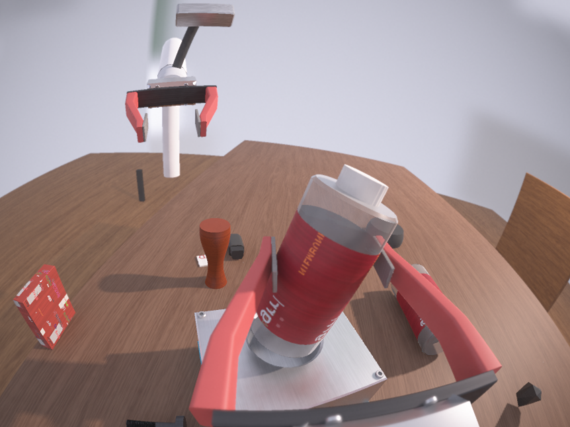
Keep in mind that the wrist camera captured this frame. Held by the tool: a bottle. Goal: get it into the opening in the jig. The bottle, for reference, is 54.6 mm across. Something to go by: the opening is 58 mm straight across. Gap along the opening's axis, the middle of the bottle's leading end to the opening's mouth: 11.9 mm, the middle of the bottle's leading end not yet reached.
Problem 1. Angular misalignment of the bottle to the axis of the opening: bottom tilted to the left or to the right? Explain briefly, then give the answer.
Bottom at (283, 329)
50 mm back along its center line: (313, 276)
If it were straight, that would be at (294, 276)
The difference has a component of 19.6 px to the right
At about 1.61 px/mm, that's 19.6 / 1.61 = 12.2 mm
Its tail end leans asin(12.2 / 50) = 14° that way, so its bottom points to the left
Final answer: Left
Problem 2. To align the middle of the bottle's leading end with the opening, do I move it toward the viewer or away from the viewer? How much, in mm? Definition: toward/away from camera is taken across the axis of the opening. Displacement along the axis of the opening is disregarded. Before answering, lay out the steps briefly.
Bottom at (283, 329), opening at (284, 334)
Gap along the axis ≈ 11.9 mm
Pushed straight in, it lands at (281, 339)
Its miss has a component of 5.5 px toward the viewer
Scale that way ≈ 1.0 px/mm
Offset = 5.5 / 1.0 = 5.5 mm
Final answer: Away, 5.5 mm
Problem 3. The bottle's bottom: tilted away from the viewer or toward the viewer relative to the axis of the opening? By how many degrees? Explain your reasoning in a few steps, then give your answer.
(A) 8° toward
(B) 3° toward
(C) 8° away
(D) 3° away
If it were straight, the bottle would be seen about 41° from end-on
It's seen about 49° from end-on
Its tail end leans 49 - 41 = 8° away from the viewer, so its bottom points toward the viewer
Final answer: A
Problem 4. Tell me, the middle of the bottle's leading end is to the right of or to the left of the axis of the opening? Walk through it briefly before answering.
Bottom at (283, 329), opening at (284, 334)
Gap along the axis ≈ 11.9 mm
Pushed straight in, it lands at (281, 339)
Its miss has a component of 2.8 px to the left
Scale that way ≈ 1.3 px/mm
Offset = 2.8 / 1.3 = 2.2 mm
Final answer: Left
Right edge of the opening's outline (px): (321, 341)
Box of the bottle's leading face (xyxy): [250, 305, 314, 357]
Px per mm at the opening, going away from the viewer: 1.0
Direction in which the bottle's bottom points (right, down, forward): [-0.35, 0.82, 0.45]
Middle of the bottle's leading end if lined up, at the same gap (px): (287, 324)
